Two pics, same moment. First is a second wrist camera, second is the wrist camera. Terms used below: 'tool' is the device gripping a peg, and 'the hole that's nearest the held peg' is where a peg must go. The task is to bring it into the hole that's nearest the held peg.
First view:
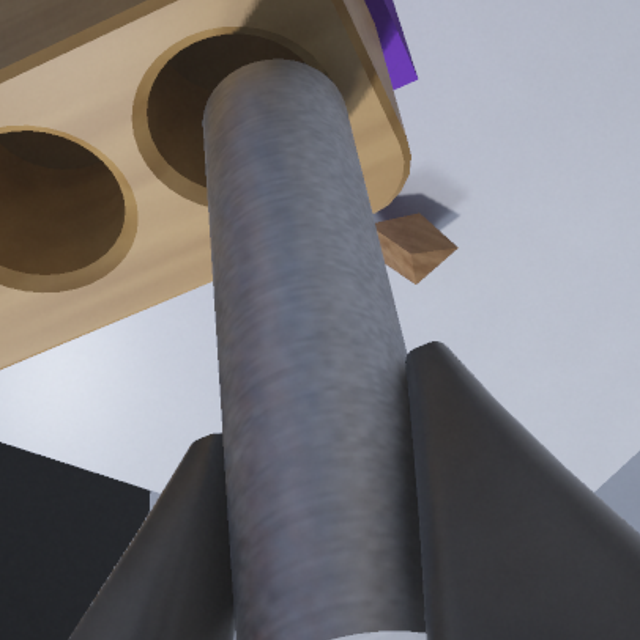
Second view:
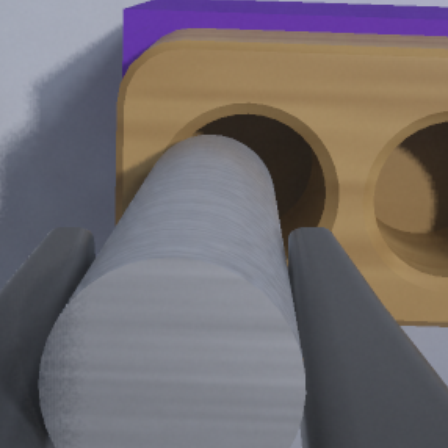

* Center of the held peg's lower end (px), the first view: (275, 124)
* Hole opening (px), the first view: (238, 124)
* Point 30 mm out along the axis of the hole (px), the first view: (246, 274)
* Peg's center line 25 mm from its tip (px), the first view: (296, 255)
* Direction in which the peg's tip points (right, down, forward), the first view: [-0.15, -0.67, 0.72]
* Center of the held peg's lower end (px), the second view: (209, 199)
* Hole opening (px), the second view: (245, 195)
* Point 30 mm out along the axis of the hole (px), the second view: (248, 251)
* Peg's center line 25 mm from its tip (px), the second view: (202, 236)
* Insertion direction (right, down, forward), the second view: [0.00, -0.18, 0.98]
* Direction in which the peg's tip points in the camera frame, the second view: [0.01, -0.14, 0.99]
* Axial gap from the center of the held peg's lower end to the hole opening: 3.7 mm
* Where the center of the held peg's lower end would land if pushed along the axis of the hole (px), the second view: (210, 193)
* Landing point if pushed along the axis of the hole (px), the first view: (274, 109)

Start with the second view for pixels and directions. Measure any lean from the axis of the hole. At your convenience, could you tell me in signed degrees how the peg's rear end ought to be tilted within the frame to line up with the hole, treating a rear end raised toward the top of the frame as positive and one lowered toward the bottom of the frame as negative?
-2°

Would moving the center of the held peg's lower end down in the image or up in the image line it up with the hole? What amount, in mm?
0.3 mm down
